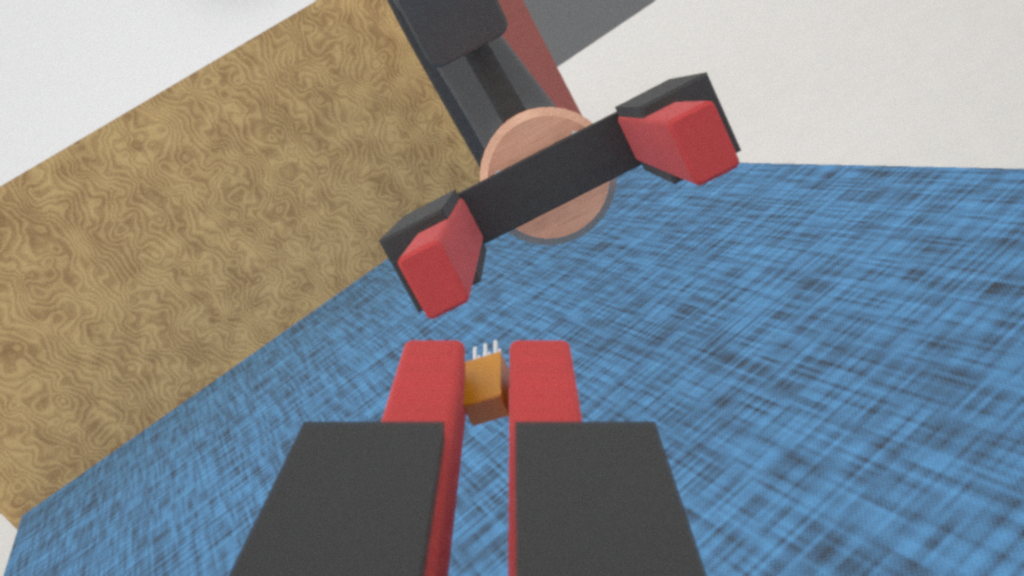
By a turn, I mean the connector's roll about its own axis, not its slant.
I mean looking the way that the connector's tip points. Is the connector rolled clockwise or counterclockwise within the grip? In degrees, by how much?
counterclockwise, 20°

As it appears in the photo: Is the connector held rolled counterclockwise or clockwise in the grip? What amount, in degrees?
counterclockwise, 20°

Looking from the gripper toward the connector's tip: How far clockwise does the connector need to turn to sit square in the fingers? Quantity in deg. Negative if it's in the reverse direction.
+20
